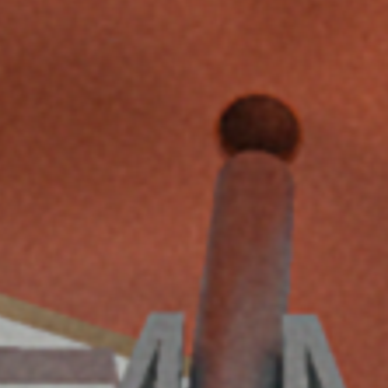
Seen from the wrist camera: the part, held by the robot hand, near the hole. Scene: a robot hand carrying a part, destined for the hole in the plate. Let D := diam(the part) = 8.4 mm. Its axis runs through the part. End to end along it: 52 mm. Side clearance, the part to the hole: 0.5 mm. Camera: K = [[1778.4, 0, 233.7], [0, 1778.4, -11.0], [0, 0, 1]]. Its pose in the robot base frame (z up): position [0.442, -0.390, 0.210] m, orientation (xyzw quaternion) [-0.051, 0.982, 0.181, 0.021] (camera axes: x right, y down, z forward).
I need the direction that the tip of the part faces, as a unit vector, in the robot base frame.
[0.00, -0.03, -1.00]

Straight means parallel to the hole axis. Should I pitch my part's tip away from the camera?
Yes.

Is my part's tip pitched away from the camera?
No.

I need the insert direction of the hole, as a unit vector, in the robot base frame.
[0.00, 0.00, -1.00]

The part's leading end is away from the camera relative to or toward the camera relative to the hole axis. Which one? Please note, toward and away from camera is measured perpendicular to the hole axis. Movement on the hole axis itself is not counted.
toward

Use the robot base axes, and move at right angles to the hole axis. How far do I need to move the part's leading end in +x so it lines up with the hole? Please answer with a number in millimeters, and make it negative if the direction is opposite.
0

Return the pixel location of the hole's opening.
(258, 133)

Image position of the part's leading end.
(255, 187)

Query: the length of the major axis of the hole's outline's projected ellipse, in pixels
83 px

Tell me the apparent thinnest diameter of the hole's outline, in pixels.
74 px

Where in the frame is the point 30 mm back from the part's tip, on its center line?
(239, 349)

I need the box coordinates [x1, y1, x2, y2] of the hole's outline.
[217, 96, 299, 171]

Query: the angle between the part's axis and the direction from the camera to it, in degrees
29°

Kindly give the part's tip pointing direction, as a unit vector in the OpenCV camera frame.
[0.06, -0.38, 0.92]

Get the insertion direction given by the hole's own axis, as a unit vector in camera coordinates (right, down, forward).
[0.06, -0.35, 0.93]

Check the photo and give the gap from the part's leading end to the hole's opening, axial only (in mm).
15 mm

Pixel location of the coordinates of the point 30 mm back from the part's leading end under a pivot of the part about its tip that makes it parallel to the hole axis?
(238, 341)

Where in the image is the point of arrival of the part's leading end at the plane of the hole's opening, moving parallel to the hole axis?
(261, 127)
